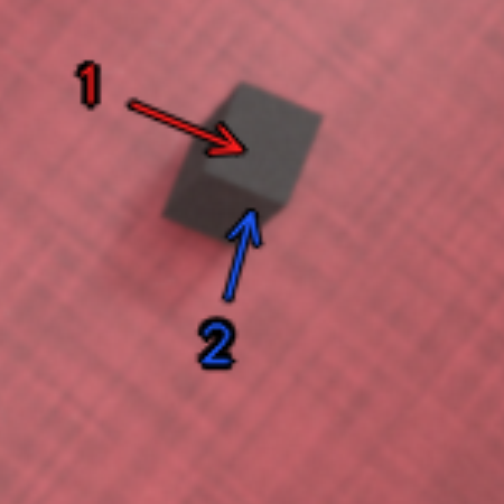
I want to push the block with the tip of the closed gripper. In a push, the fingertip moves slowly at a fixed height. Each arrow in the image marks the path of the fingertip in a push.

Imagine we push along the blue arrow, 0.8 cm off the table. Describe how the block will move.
It slides, and turns counterclockwise by about 20° (seen from above).

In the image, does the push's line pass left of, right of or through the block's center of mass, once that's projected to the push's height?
Right of it

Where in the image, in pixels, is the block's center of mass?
[239, 167]

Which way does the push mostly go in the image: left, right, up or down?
up
